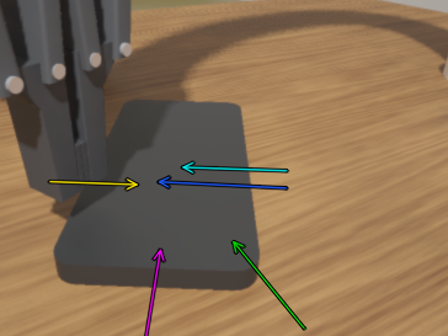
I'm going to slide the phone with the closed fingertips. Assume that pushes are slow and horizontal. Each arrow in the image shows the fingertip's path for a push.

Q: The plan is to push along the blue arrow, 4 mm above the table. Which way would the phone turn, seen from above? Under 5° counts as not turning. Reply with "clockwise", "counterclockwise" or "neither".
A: clockwise
